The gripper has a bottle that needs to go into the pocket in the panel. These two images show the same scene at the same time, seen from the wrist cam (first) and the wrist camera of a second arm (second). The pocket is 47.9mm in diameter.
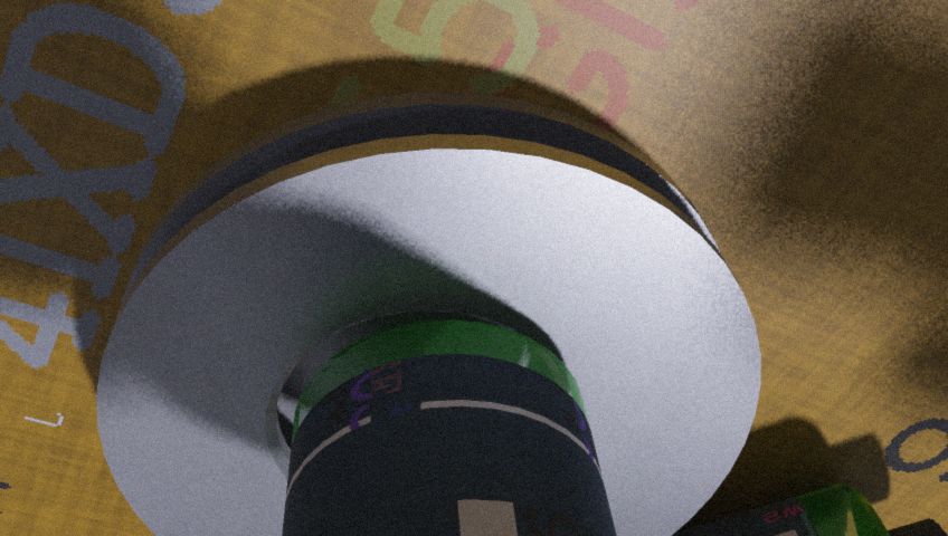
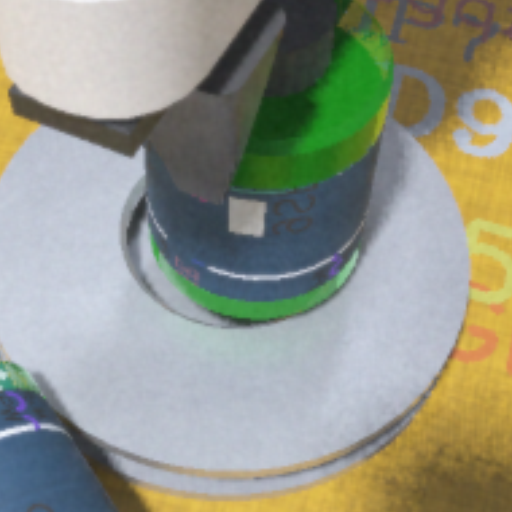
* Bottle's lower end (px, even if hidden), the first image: [440, 420]
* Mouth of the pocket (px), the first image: [420, 428]
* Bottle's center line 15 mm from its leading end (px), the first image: [445, 494]
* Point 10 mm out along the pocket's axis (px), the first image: [423, 474]
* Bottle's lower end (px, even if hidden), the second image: [254, 232]
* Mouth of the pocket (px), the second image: [233, 230]
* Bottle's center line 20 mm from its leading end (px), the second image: [258, 180]
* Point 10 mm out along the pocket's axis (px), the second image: [235, 205]
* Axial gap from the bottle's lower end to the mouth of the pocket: 3 mm
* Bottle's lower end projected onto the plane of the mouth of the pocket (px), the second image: [254, 239]
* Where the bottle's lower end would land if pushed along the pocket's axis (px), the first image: [439, 409]
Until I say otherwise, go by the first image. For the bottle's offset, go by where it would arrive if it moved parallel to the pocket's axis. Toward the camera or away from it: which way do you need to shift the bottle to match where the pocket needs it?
Away
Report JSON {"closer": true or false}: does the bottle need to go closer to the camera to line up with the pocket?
{"closer": false}
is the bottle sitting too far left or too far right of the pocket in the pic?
too far right
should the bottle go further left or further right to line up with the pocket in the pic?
further left
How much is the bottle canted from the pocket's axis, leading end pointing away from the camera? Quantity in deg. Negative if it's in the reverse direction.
-1
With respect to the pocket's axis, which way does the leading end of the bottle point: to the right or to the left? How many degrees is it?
1° right
